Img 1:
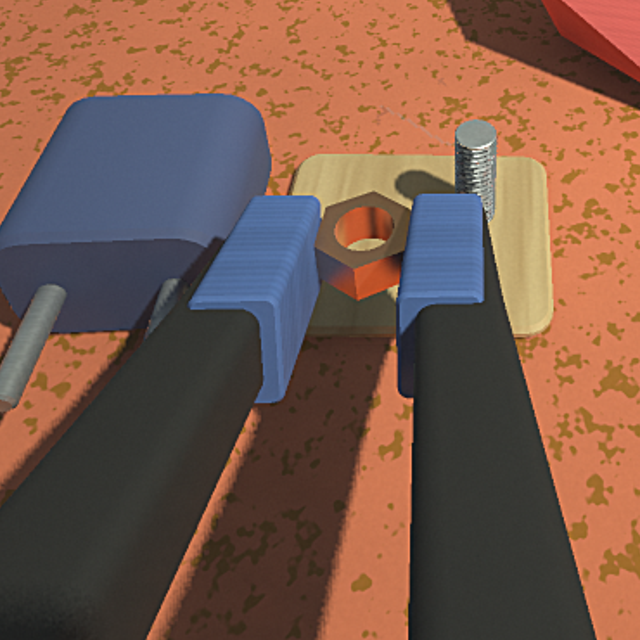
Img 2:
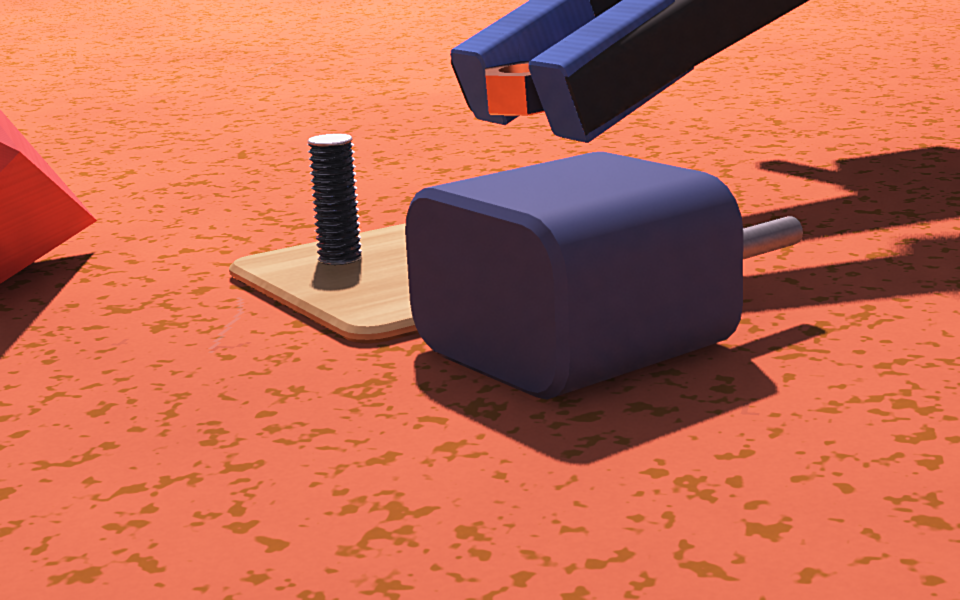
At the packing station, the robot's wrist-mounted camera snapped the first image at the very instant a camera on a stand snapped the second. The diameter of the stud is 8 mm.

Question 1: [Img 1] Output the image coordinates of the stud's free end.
(475, 133)
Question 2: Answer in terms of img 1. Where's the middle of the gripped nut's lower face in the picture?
(367, 260)
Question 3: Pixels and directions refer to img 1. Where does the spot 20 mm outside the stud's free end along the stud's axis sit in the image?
(476, 45)
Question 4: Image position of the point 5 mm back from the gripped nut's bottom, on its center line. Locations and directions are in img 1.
(365, 236)
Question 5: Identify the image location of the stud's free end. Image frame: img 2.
(330, 138)
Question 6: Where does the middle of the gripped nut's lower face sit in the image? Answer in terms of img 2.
(525, 107)
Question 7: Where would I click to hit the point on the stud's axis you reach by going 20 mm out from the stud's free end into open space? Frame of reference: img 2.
(320, 19)
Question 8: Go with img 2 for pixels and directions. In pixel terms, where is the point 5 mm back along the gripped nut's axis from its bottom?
(523, 78)
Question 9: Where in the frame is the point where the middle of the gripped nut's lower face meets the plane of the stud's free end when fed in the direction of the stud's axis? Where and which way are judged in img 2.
(526, 124)
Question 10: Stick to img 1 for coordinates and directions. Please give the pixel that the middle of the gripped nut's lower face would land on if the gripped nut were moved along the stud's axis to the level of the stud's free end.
(369, 272)
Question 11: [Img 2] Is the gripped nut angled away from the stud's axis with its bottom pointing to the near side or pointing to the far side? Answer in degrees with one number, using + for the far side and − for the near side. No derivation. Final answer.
1.5
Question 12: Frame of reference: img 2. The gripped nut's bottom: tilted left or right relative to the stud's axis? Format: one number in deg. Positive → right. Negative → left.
2.3
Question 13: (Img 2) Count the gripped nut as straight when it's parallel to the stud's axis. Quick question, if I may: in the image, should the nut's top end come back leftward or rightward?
It should come back 2.3° rightward.
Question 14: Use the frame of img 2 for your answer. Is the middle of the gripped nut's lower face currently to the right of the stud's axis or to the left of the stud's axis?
right
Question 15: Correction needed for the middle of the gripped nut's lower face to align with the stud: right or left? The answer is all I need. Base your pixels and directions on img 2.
left
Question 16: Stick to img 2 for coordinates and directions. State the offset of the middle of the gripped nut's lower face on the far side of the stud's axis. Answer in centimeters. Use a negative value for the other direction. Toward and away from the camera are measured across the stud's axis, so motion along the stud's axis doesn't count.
0.2
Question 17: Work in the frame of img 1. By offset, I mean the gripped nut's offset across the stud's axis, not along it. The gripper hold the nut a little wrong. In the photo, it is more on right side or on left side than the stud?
Left side
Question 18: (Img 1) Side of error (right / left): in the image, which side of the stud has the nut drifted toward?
Left
